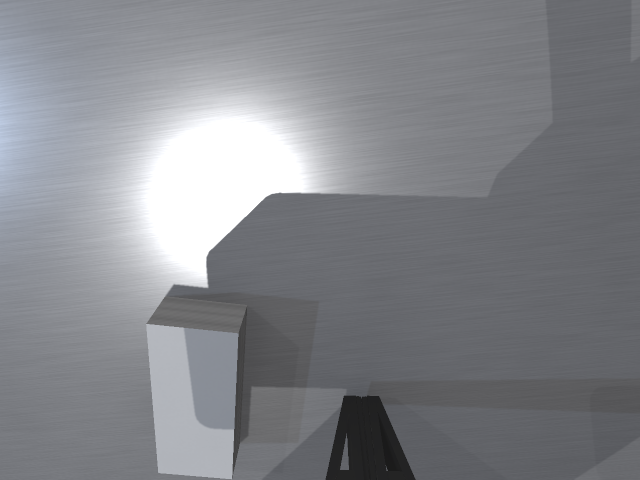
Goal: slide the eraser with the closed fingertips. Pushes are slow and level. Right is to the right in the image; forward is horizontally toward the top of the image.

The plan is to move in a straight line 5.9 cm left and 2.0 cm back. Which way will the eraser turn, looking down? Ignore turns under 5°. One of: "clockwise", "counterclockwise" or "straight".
clockwise

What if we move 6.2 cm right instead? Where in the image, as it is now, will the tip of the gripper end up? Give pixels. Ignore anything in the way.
(572, 406)
